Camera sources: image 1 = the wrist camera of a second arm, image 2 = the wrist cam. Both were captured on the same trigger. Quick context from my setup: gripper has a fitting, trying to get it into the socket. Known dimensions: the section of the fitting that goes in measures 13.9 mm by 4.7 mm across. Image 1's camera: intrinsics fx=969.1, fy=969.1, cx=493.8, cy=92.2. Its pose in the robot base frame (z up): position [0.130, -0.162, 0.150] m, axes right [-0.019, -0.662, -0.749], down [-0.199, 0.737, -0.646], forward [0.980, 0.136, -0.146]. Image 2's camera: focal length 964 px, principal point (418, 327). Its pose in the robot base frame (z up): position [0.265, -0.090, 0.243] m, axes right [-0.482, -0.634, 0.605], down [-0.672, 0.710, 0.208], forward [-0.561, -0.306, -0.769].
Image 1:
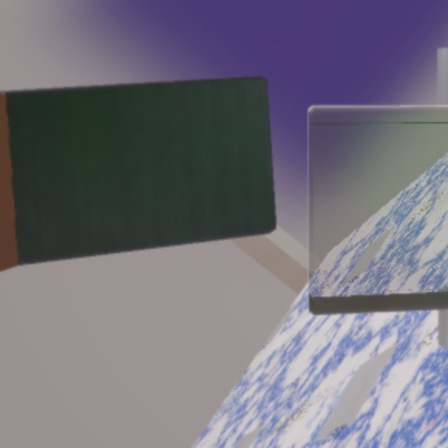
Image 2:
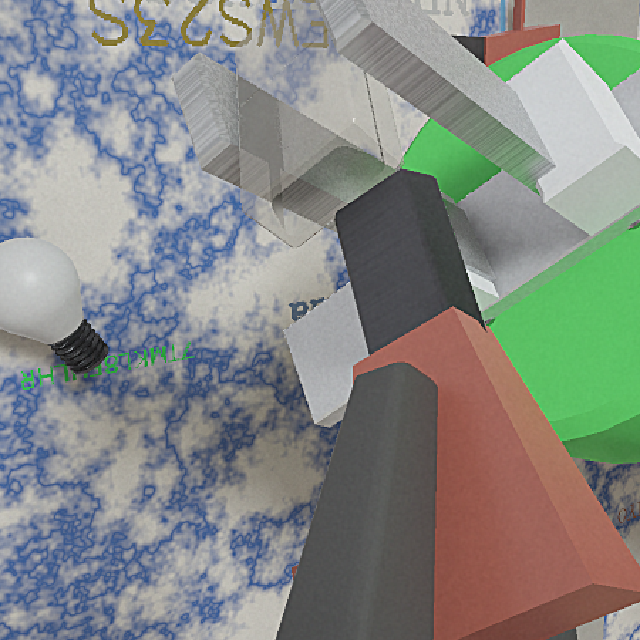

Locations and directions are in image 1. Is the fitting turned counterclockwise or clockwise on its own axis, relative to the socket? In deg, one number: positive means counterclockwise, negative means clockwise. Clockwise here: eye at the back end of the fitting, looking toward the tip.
-1
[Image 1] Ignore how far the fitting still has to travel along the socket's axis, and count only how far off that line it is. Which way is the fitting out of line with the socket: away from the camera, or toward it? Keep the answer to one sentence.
It is out of line toward the camera.
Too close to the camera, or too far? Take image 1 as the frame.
Too close.
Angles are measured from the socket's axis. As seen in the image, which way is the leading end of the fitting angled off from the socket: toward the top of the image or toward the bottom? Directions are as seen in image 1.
top
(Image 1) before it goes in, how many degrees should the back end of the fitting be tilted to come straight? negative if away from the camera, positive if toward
-13°
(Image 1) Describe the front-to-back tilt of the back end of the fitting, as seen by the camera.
Leaning toward the camera
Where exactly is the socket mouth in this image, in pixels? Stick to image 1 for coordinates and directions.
(308, 206)
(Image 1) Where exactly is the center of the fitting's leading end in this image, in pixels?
(266, 152)
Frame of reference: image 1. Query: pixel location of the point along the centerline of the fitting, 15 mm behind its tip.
(85, 169)
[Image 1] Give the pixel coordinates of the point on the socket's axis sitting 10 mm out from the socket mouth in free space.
(197, 208)
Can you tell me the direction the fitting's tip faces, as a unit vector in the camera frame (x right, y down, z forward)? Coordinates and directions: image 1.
[0.90, -0.07, 0.42]
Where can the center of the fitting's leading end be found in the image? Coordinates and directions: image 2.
(378, 198)
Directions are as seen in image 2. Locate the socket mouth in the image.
(322, 188)
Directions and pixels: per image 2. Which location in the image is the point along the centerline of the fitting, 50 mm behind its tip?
(499, 618)
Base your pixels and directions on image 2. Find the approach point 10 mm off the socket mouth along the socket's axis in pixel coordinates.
(330, 243)
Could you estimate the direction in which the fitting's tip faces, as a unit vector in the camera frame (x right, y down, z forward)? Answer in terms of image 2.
[-0.24, -0.84, 0.49]
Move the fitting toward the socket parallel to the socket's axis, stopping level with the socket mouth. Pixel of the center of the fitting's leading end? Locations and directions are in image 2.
(374, 179)
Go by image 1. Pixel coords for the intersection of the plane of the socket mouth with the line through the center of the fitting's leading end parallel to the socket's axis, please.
(308, 152)
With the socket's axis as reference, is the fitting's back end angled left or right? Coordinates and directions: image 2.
Right
